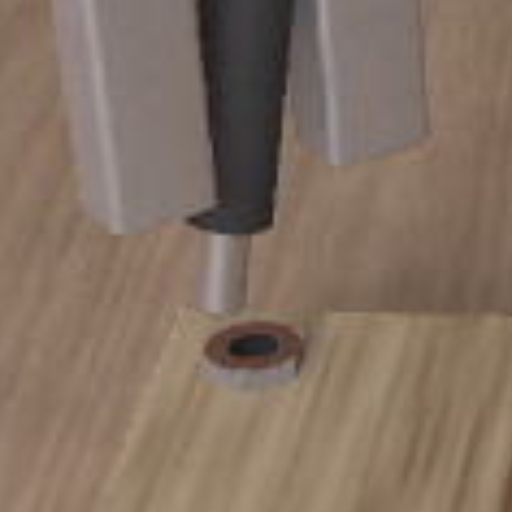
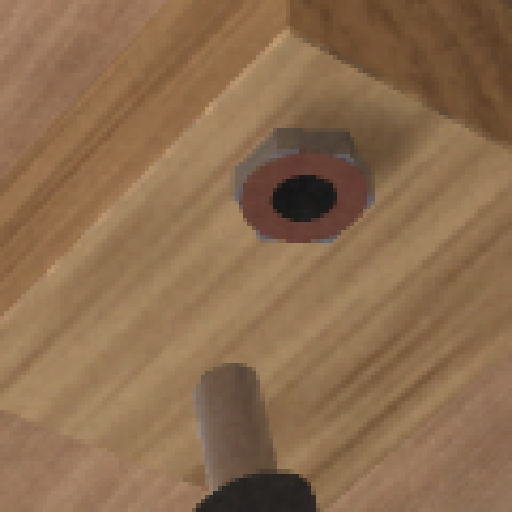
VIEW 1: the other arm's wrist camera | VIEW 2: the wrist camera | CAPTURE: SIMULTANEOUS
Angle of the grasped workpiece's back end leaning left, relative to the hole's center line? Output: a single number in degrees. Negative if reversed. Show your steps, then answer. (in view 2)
Tip at (224, 378)
10 mm back along its center line: (247, 502)
If it were straight, that would be at (222, 506)
The difference has a component of 25.8 px right
At about 13.18 px/mm, that's 25.8 / 13.18 = 2.0 mm
Its back end leans asin(2.0 / 10) = 12° that way, so its tip points left
Answer: -12
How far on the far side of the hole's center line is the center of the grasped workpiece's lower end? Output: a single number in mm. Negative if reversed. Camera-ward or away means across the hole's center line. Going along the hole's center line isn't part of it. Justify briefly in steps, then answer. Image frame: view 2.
View 2: tip at (224, 378), hole at (304, 198)
View 1: tip at (219, 310), hole at (253, 346)
Let g be the gap along the axis, d the offset away from view 2's camera, and s the offset to the right in view 2
s ≈ -7.0 mm
In view 2 it looks 12.9 mm out along the axis: 0.78 g + 0.63 d + 0.02 s = 12.9
In view 1 it looks 4.2 mm out along the axis: 0.87 g - 0.45 d + 0.2 s = 4.2
Solving: g = 10.5 mm, d = 7.8 mm
Answer: 7.8
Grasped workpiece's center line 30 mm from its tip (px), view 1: (241, 47)
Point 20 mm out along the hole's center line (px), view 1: (236, 188)
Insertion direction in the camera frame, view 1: [0.07, 0.81, 0.58]
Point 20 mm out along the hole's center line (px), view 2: (313, 430)
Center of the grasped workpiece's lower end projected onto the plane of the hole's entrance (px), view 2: (226, 263)
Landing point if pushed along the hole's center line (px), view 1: (228, 392)
